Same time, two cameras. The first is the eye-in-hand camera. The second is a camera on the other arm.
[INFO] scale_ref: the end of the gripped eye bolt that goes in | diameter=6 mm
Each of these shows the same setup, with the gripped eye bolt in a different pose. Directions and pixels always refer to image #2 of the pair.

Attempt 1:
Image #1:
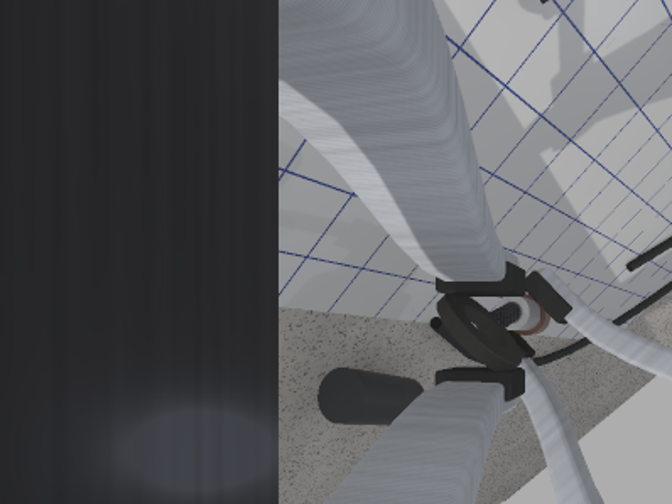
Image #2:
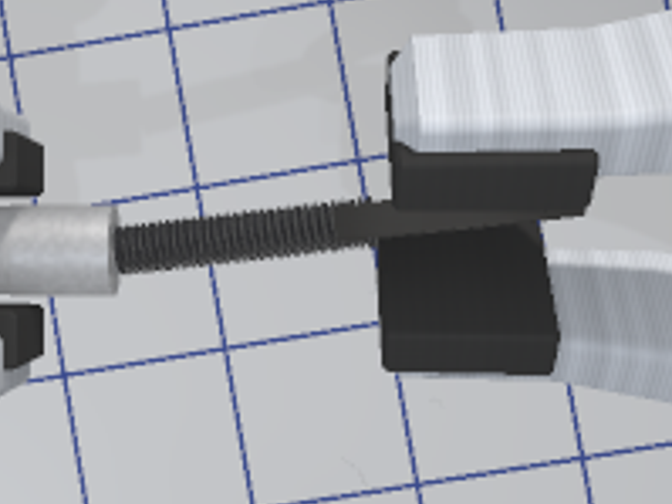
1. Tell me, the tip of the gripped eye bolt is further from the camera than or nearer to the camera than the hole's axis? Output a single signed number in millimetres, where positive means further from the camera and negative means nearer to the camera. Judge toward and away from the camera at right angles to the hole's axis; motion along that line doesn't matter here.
0.1

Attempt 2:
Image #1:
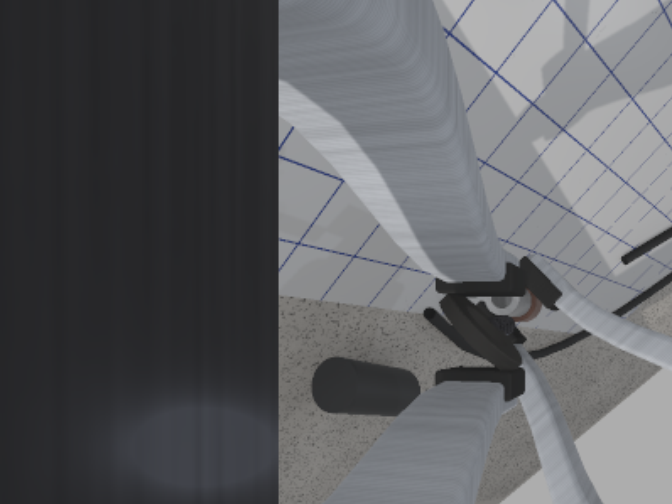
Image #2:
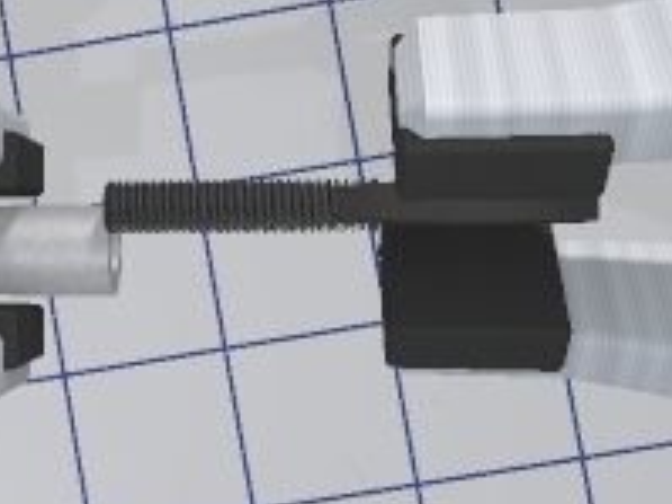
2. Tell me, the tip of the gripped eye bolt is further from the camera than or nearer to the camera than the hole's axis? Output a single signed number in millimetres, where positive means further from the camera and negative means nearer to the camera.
-6.8

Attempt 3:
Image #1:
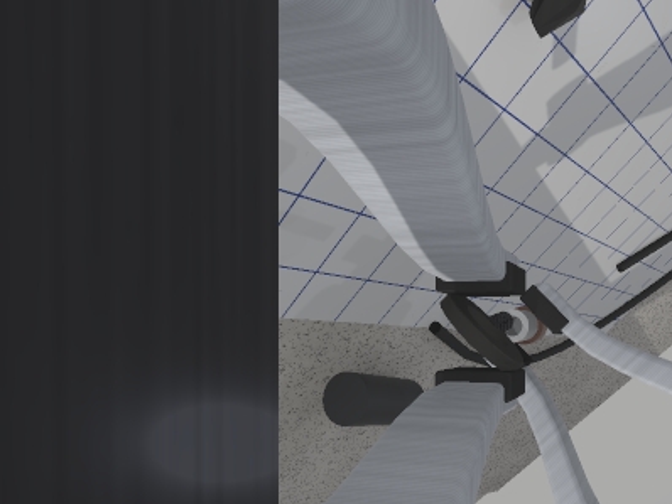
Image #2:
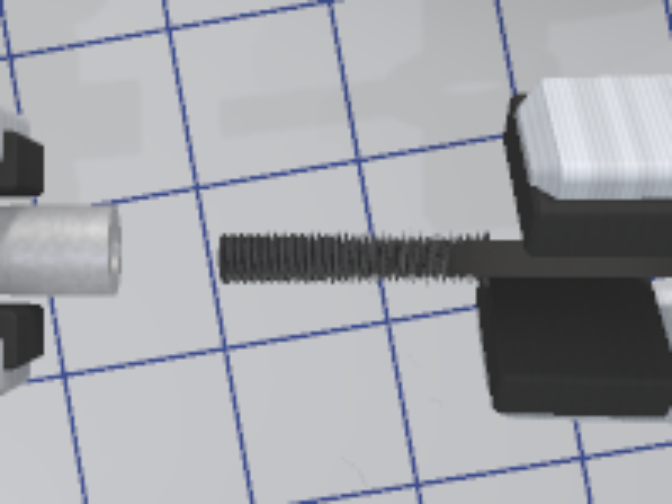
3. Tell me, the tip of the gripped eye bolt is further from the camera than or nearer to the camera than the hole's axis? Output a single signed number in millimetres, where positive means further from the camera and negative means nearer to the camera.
1.3

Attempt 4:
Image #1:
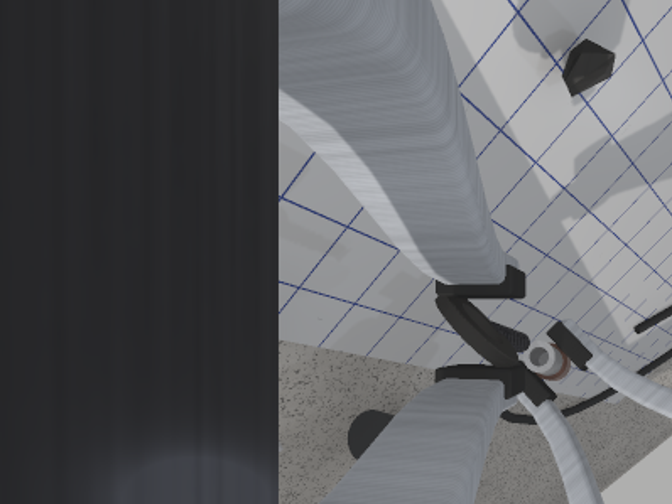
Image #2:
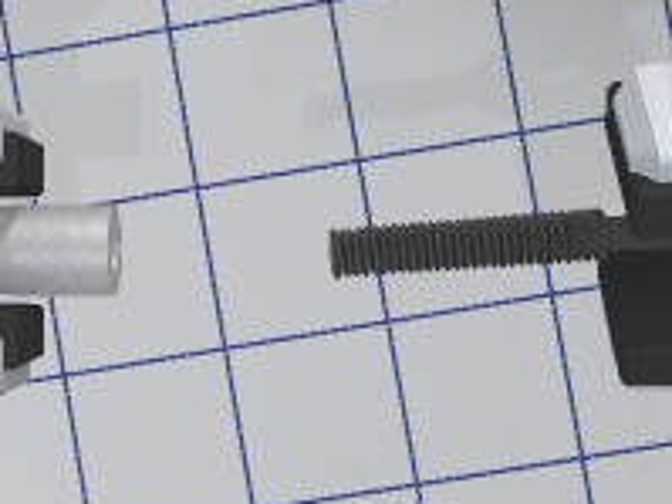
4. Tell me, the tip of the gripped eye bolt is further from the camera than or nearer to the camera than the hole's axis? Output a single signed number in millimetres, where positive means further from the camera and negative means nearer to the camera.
2.7

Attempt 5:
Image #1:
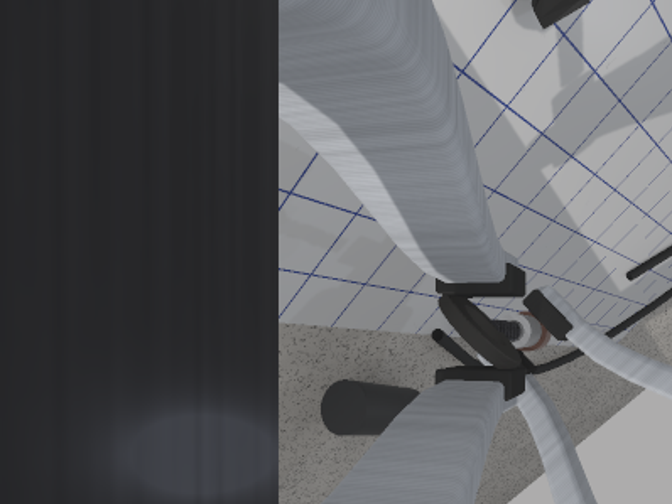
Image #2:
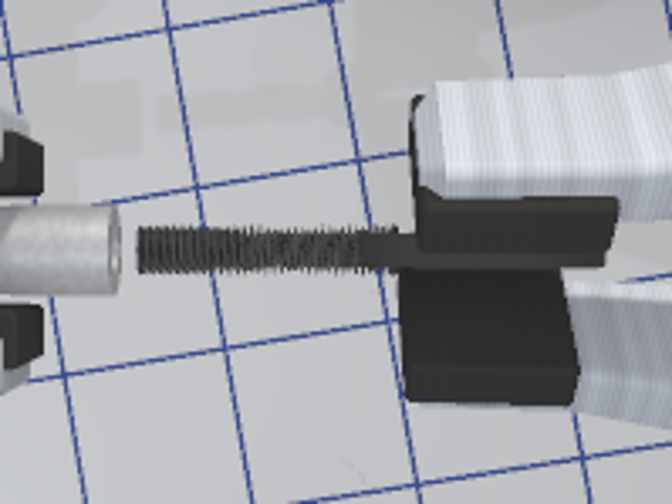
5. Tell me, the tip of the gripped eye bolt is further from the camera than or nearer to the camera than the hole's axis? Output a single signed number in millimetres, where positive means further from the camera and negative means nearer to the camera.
0.0
